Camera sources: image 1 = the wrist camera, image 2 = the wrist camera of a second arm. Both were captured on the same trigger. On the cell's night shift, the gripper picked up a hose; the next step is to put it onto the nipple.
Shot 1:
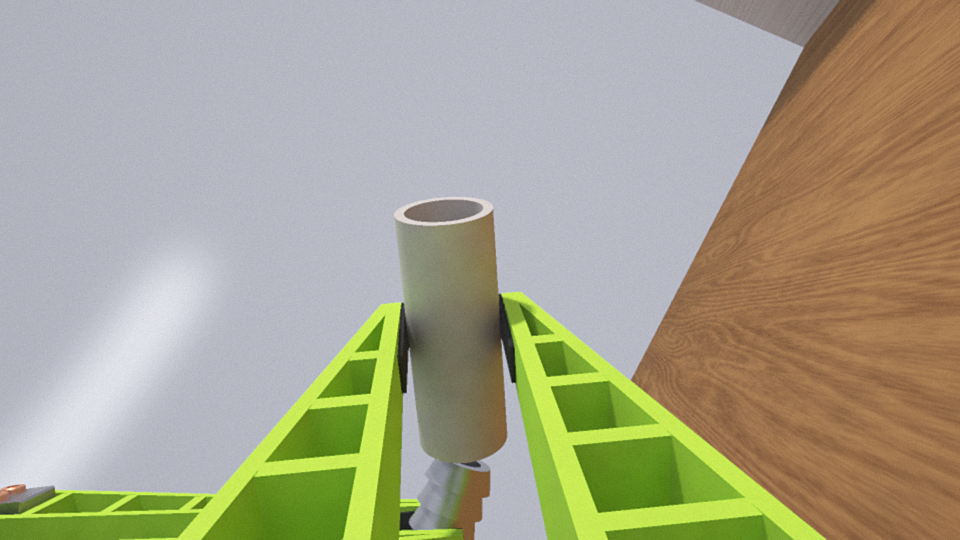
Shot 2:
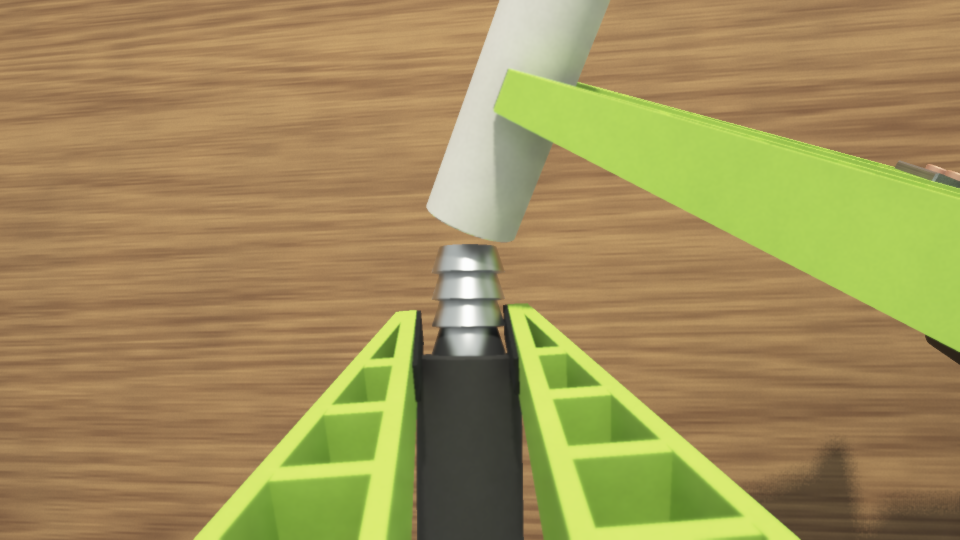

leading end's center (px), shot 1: (463, 437)
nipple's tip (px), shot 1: (464, 460)
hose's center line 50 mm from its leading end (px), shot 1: (445, 229)
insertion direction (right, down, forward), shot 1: [-0.31, 0.95, 0.00]
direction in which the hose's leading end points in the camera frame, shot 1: [0.07, 0.93, 0.36]
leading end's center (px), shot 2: (470, 222)
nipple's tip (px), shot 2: (467, 247)
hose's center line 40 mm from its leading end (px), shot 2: (540, 38)
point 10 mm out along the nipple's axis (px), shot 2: (467, 201)
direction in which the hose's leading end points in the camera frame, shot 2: [-0.35, 0.89, 0.29]
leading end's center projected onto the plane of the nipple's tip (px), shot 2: (470, 246)
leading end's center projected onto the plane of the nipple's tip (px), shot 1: (456, 458)

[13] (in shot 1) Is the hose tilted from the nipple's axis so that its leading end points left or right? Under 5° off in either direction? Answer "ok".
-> right

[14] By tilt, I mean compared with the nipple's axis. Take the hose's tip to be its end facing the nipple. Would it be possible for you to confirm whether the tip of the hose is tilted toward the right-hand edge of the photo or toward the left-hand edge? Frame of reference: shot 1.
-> It is tilted toward the right-hand edge.

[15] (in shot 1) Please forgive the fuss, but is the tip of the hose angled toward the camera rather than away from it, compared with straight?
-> No

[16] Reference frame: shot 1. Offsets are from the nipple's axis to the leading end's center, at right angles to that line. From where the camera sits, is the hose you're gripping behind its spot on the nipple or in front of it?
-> In front

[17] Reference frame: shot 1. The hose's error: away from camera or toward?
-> Toward the camera.
